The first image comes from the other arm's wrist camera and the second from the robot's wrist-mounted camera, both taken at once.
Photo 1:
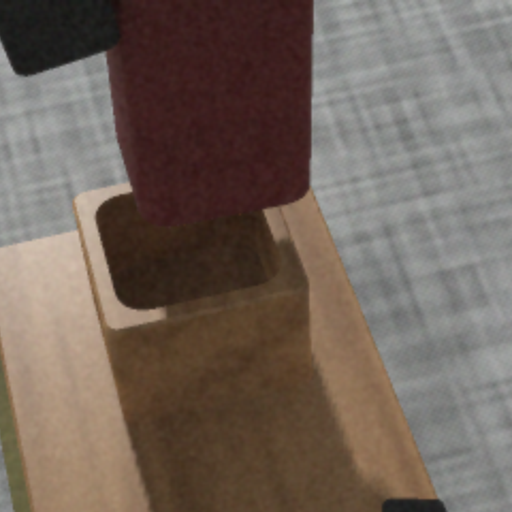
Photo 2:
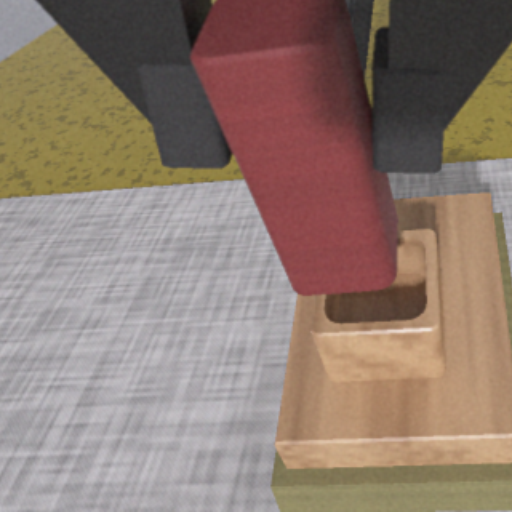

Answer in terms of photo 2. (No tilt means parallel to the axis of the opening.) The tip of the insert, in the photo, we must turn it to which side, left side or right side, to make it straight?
left

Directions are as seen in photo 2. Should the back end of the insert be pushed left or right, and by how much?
Right, 2°
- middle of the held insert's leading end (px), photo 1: (211, 162)
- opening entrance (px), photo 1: (186, 238)
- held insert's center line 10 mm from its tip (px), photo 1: (207, 85)
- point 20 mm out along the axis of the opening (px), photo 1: (166, 95)
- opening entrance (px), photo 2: (376, 278)
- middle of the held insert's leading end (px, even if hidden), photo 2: (347, 251)
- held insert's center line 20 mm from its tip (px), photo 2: (320, 172)
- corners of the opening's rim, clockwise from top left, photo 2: (331, 242), (425, 236), (427, 319), (322, 324)
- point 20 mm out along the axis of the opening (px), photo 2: (359, 206)
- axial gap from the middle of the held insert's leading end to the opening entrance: 9.4 mm
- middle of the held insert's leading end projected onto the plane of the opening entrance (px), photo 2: (355, 283)
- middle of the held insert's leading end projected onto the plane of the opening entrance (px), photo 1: (218, 226)

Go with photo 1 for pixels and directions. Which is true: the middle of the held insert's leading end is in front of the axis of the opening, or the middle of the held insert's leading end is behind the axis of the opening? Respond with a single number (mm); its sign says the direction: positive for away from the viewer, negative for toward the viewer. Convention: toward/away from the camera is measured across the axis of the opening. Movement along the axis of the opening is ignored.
1.4
